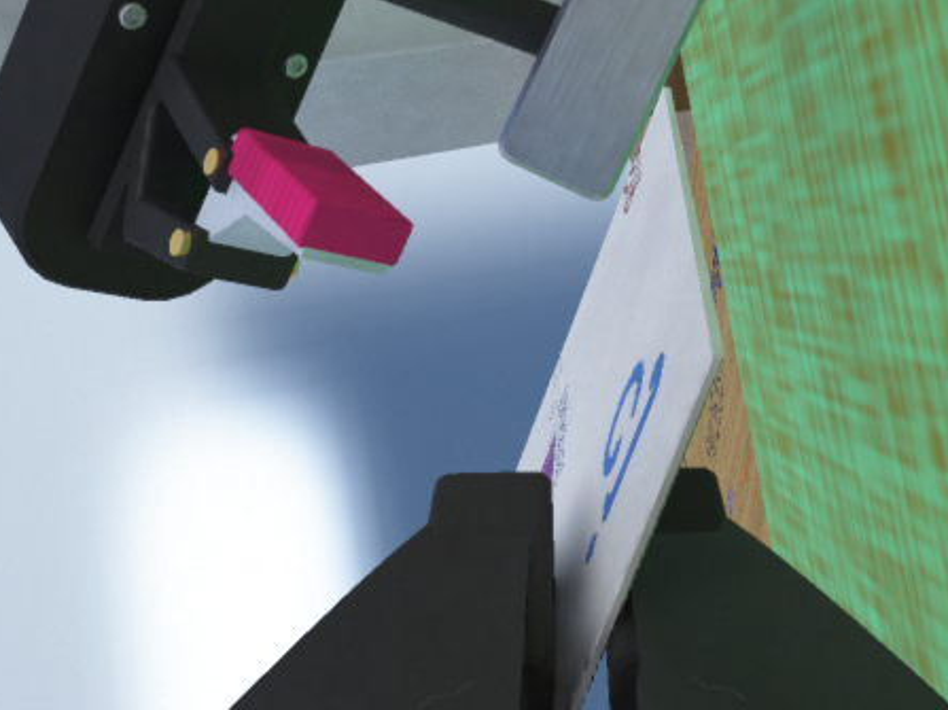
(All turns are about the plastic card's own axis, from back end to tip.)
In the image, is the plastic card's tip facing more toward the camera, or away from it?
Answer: away
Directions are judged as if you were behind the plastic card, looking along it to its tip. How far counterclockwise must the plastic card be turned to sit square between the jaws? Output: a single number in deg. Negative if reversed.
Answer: 21
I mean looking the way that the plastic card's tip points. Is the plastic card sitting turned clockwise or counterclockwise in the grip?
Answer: clockwise
